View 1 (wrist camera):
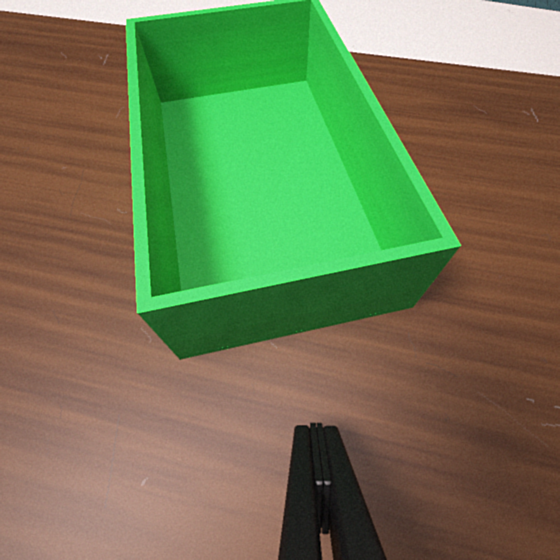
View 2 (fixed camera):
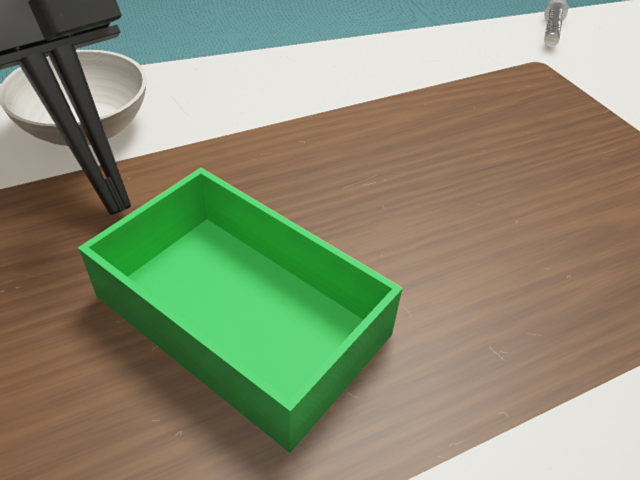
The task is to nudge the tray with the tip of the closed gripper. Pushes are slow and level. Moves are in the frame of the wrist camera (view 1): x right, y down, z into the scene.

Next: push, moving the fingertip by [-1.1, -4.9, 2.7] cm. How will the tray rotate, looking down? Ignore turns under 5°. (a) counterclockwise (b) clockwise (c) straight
c
